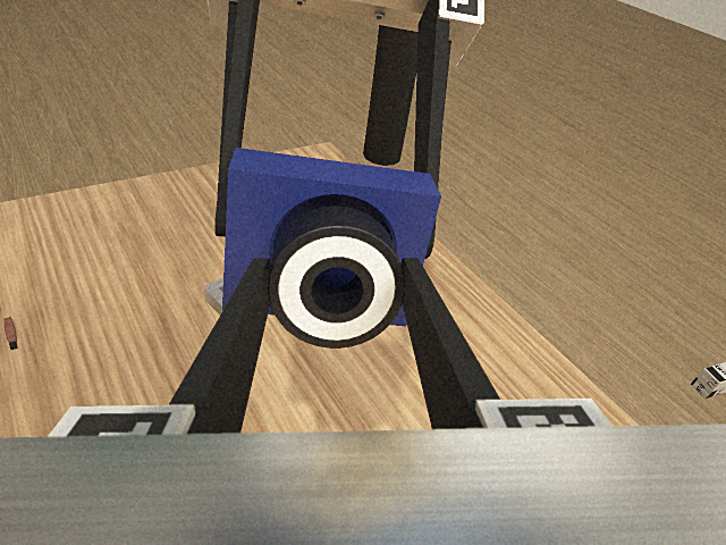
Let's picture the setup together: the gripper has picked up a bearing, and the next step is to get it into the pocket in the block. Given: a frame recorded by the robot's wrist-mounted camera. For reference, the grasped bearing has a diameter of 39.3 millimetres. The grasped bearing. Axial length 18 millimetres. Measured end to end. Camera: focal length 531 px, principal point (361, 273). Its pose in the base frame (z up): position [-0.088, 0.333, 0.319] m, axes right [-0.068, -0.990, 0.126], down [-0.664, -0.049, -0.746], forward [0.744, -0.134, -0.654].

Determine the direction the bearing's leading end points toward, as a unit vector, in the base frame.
[0.96, -0.02, -0.28]
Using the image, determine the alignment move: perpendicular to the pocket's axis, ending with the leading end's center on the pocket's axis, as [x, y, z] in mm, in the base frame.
[0.0, 0.0, 0.0]
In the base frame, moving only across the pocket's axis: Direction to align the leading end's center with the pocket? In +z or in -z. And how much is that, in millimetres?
0 mm
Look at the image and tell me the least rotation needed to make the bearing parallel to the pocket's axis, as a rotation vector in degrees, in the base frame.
[0, -6, 1]
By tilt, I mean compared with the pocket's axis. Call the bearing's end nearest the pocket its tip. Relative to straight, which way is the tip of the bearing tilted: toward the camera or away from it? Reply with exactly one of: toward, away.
away
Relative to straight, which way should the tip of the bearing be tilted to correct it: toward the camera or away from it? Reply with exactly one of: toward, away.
toward
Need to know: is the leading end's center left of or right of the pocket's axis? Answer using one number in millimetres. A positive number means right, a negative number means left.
0
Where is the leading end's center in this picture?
(335, 265)
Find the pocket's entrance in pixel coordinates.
(333, 253)
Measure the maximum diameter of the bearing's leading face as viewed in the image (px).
124 px
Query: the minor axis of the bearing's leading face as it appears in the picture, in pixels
112 px
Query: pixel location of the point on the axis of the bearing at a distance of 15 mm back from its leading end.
(337, 286)
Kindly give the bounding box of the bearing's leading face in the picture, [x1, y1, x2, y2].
[272, 206, 396, 319]
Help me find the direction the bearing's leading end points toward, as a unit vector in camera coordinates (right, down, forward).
[-0.08, -0.43, 0.90]
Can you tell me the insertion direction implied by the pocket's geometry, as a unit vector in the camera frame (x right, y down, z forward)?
[-0.09, -0.53, 0.84]
